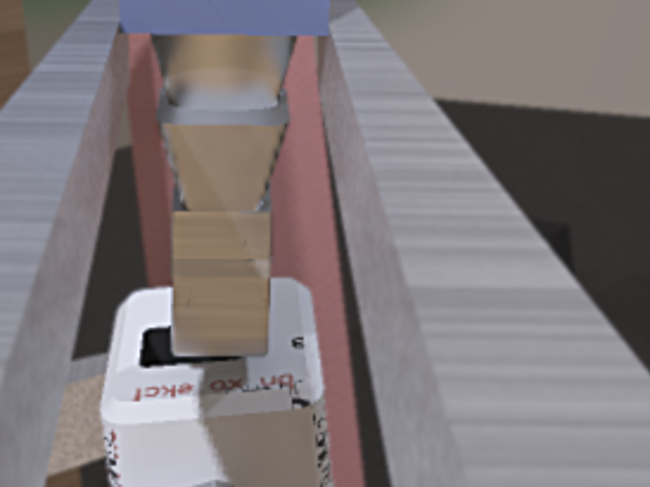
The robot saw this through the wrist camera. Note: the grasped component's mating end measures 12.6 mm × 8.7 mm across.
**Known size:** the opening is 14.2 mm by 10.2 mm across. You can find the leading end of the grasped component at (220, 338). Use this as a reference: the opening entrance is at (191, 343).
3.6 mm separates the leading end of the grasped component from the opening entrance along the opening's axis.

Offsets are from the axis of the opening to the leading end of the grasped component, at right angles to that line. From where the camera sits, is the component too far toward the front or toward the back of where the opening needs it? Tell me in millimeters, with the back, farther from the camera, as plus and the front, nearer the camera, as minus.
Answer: -6.0 mm
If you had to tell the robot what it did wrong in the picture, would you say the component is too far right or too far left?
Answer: I'd say it's too far right.
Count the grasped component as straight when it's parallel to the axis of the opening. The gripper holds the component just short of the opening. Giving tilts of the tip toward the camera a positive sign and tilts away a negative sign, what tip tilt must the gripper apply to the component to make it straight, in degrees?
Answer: +3°
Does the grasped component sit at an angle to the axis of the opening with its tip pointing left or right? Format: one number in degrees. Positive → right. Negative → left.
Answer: -7
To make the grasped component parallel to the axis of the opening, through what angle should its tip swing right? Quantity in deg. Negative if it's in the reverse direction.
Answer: 7
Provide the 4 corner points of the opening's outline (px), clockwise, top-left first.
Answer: (143, 328), (242, 319), (243, 359), (137, 368)
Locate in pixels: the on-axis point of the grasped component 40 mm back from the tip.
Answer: (223, 50)
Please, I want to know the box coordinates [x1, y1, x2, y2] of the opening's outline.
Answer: [137, 319, 243, 368]
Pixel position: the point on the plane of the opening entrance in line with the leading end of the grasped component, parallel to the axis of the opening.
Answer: (223, 363)
